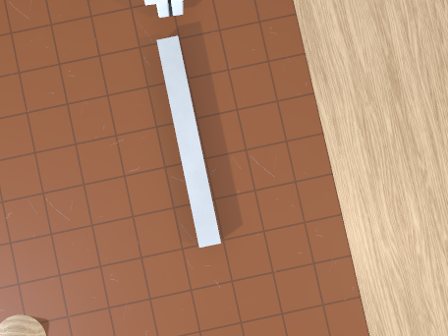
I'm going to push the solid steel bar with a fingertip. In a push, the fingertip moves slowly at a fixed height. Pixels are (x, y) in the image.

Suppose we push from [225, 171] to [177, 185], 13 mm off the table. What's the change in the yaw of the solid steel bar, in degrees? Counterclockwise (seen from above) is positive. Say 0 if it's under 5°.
-23
